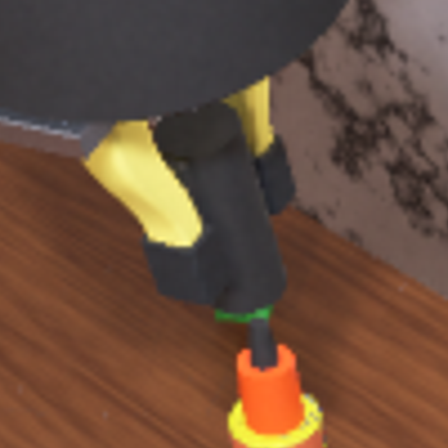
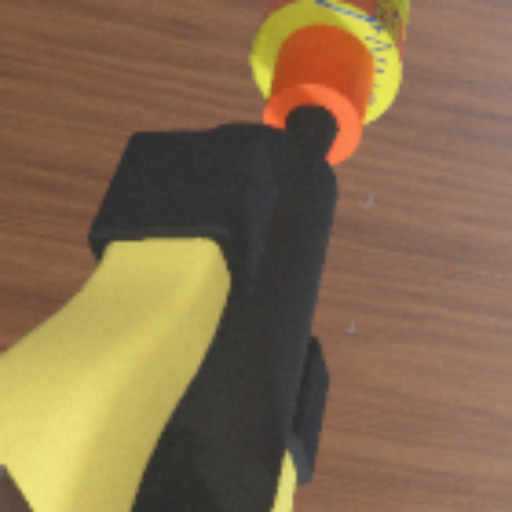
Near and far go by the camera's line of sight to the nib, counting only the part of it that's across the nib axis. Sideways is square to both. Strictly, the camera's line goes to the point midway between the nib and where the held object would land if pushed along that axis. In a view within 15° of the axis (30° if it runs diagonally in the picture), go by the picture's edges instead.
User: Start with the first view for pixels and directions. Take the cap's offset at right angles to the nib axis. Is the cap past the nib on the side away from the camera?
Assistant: Yes

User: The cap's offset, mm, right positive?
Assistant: -1 mm

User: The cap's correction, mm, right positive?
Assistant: 1 mm

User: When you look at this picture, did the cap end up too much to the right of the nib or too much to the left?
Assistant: left

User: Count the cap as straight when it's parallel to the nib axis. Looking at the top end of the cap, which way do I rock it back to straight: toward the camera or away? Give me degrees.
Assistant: Away from the camera, 3°

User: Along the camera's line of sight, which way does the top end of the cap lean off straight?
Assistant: Toward the camera

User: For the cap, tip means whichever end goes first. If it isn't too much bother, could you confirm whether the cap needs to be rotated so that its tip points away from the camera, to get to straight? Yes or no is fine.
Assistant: No

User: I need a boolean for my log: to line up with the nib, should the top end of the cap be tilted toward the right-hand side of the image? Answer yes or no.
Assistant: yes

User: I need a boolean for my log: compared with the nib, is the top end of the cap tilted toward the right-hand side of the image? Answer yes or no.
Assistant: no

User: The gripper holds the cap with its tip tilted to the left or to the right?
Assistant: The tip is tilted to the right.
